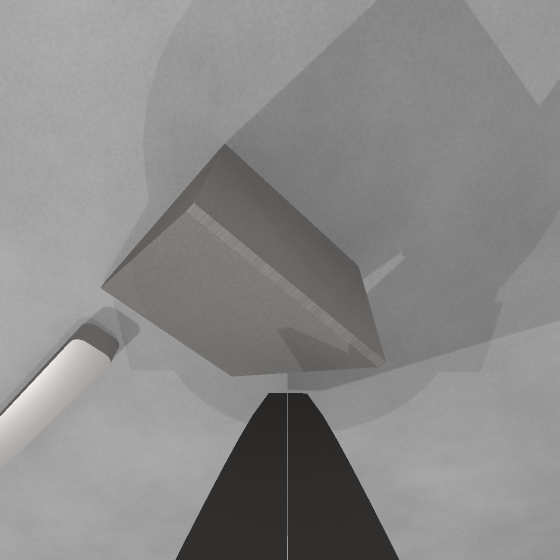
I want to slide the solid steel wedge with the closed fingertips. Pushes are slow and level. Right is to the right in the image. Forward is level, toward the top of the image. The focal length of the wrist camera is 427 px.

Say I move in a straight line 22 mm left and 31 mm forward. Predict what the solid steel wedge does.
It slides, and turns clockwise by about 30° (seen from above).
